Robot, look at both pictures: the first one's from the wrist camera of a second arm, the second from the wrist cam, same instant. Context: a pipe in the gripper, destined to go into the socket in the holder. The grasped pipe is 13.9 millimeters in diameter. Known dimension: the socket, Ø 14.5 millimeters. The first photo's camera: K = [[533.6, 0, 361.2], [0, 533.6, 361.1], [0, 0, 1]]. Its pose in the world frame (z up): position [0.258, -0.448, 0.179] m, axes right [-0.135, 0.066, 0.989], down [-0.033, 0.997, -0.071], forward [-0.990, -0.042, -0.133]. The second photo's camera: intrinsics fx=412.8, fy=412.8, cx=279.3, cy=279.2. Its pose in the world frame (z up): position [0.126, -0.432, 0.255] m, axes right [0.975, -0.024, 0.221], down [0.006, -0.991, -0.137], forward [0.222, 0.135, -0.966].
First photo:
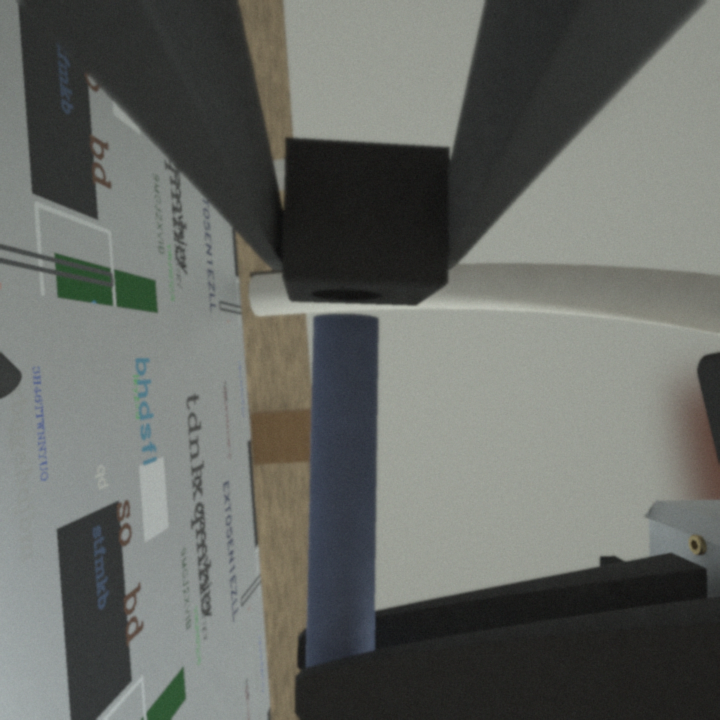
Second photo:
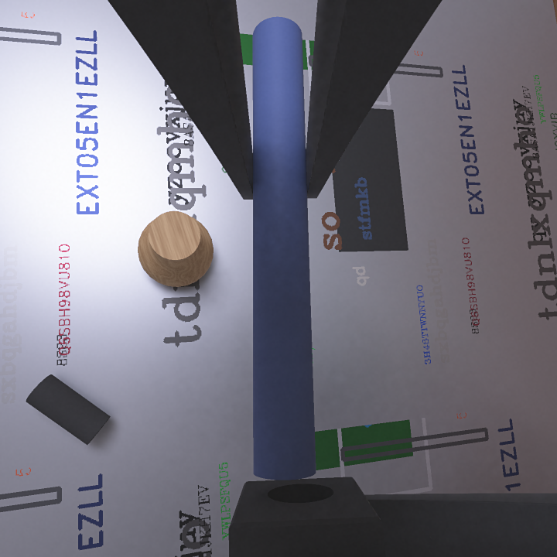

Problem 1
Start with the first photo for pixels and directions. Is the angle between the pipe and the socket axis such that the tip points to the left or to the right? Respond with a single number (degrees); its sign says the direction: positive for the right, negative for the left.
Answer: 0
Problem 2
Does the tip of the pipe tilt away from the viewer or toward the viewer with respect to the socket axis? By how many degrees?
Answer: away, 2°
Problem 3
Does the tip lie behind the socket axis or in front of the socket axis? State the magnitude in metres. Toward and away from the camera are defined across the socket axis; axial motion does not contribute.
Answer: behind, 0.003 m
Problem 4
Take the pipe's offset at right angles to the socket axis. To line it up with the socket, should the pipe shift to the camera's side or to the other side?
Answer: the camera's side
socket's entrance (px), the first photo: (346, 295)
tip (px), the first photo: (346, 318)
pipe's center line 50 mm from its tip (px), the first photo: (341, 559)
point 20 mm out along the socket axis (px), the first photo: (344, 392)
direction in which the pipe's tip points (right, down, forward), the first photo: [0.02, -1.00, 0.06]
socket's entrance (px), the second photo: (300, 492)
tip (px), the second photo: (284, 471)
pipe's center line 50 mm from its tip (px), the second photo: (281, 254)
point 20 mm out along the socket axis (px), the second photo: (295, 398)
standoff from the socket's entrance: 0.004 m
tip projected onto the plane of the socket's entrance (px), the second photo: (285, 493)
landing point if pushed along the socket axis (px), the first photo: (346, 297)
